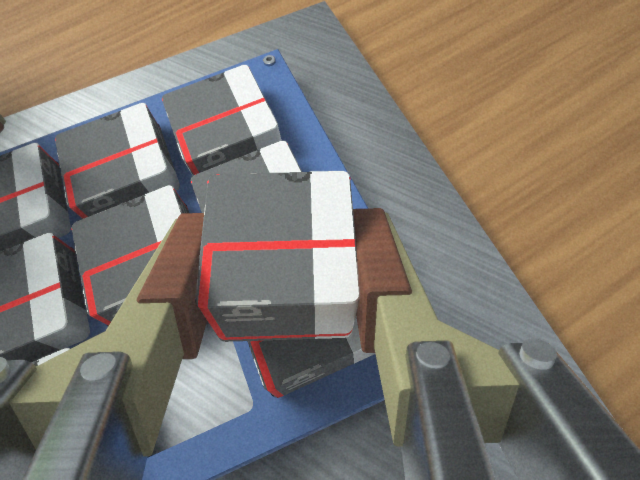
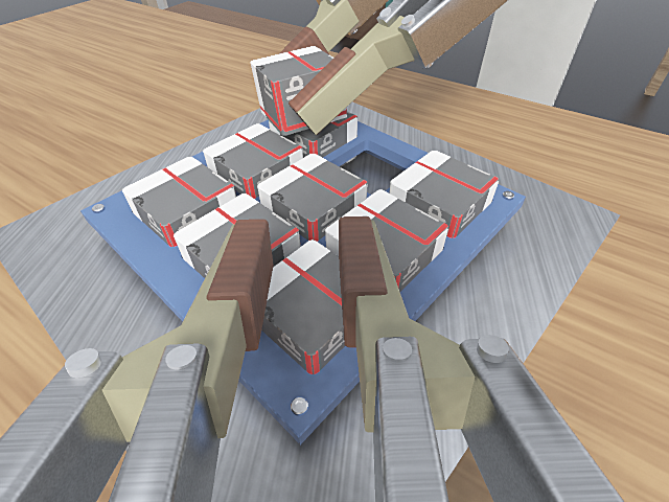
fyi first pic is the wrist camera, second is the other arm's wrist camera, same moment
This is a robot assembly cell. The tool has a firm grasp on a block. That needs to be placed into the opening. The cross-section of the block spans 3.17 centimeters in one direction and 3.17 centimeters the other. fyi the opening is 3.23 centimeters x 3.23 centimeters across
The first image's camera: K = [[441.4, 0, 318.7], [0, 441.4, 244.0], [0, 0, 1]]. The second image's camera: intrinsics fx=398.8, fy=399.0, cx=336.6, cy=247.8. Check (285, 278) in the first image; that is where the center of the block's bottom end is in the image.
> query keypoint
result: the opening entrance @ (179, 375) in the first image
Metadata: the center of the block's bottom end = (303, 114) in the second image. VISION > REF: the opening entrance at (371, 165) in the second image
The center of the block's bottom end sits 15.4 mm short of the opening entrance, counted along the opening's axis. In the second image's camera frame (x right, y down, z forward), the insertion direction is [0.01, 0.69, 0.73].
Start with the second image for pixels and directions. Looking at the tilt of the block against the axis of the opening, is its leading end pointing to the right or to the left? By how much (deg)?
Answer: Right, 4°

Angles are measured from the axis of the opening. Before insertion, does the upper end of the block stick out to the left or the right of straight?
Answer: left

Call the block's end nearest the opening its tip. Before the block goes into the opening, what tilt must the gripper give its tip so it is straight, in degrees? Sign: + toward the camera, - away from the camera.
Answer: -4°

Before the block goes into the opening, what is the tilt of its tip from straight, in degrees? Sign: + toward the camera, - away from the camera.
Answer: +4°

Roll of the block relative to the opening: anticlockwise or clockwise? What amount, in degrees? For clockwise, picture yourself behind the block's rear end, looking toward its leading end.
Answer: Clockwise, 21°

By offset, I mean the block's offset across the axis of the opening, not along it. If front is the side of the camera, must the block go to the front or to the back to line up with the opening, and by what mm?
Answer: To the front, 19.4 mm.

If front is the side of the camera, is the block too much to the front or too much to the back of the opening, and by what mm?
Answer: Too much to the back, 19.4 mm.
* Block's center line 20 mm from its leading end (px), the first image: (279, 240)
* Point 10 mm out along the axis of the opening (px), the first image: (164, 368)
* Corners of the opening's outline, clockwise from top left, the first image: (110, 345), (218, 299), (255, 408), (134, 463)
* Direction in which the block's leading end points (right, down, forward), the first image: [0.00, 0.48, 0.88]
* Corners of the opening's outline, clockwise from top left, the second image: (321, 167), (366, 139), (420, 164), (376, 197)
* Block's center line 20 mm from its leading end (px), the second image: (296, 69)
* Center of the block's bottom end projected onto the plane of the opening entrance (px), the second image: (305, 143)
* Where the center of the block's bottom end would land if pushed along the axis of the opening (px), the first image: (293, 298)

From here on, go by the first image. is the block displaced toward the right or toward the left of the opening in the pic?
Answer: toward the right

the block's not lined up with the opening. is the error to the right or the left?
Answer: to the right
